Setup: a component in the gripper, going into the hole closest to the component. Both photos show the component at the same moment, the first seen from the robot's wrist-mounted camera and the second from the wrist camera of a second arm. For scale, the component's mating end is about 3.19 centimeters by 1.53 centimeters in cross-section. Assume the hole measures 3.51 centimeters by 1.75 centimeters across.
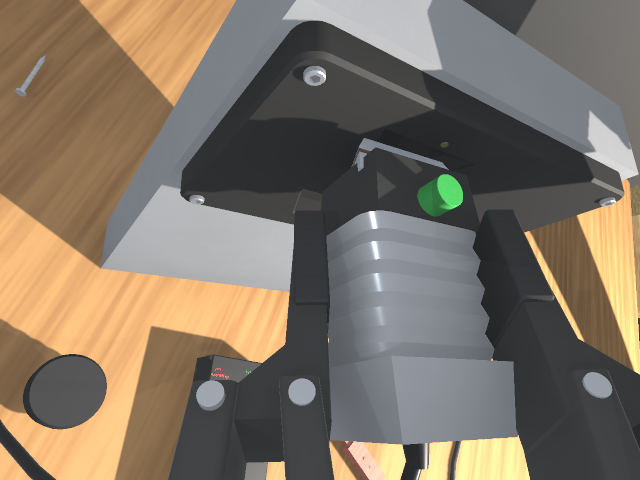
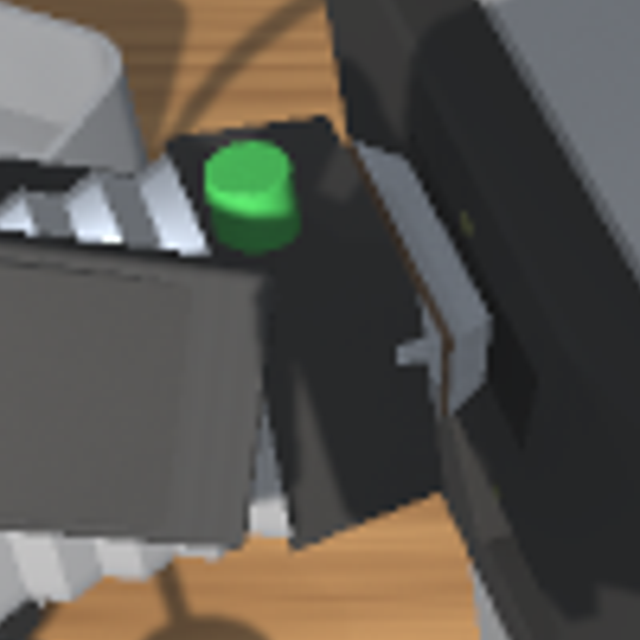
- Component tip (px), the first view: (390, 161)
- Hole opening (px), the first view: (411, 163)
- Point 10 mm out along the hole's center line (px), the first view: (414, 195)
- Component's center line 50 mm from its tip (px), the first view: (406, 343)
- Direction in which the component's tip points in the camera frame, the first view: [-0.02, -0.93, 0.36]
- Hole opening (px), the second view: (477, 315)
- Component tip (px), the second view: (452, 285)
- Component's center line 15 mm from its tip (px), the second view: (309, 324)
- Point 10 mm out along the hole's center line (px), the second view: (381, 344)
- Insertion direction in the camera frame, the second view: [0.92, -0.32, 0.22]
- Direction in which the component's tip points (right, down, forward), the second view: [0.93, -0.30, 0.24]
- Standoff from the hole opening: 0.5 mm
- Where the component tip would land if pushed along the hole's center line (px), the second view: (457, 284)
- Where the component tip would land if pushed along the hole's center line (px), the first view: (390, 160)
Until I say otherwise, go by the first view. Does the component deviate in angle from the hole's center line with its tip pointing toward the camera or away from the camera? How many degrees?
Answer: Away, 2°
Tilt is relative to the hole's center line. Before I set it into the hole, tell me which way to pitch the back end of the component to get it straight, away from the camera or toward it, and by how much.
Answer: Away from the camera by 2°
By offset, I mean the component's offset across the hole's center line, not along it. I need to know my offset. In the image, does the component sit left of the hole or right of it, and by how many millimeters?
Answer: Left of it, 5.8 mm
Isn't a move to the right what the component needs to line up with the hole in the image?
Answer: Yes
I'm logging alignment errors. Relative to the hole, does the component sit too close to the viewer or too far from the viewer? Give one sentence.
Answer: It sits too close to the viewer.
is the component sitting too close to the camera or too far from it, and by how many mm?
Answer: too close to the camera, 3.4 mm
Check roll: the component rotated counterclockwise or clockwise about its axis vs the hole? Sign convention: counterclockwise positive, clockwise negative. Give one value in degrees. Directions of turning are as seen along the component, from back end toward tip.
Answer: 4
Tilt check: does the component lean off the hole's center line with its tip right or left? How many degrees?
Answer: Left, 1°
